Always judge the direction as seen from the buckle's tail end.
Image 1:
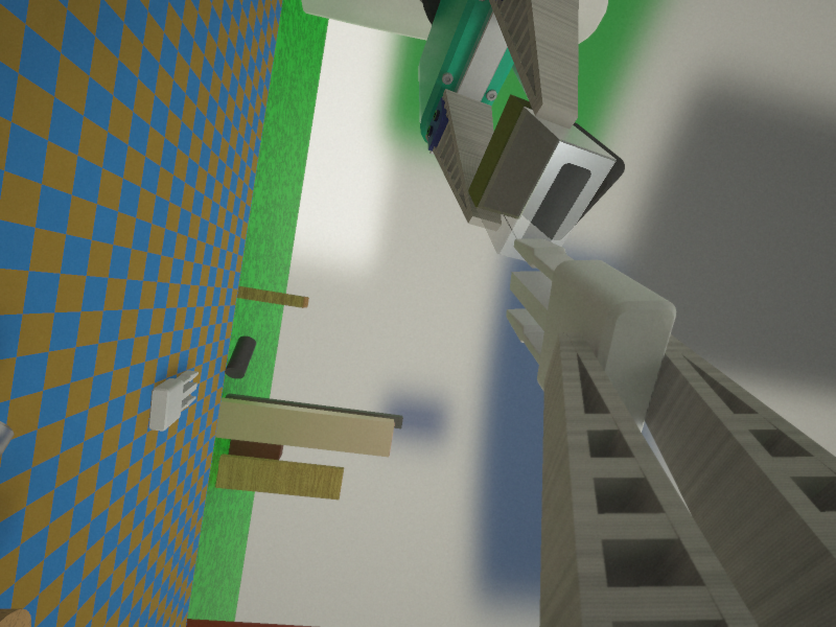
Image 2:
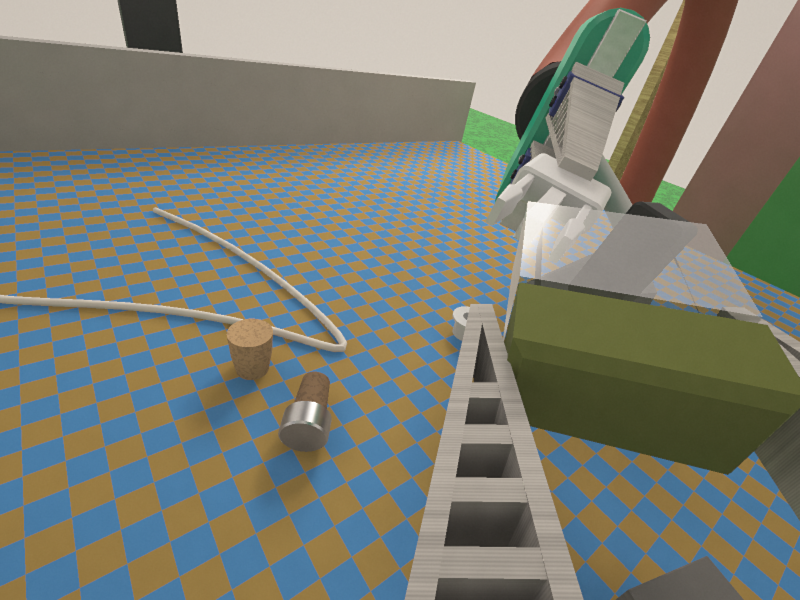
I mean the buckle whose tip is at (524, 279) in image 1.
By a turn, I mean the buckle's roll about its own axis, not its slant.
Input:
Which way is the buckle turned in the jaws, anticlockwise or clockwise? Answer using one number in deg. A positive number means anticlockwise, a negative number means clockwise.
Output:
0
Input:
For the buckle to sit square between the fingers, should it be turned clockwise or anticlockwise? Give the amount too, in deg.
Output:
0°
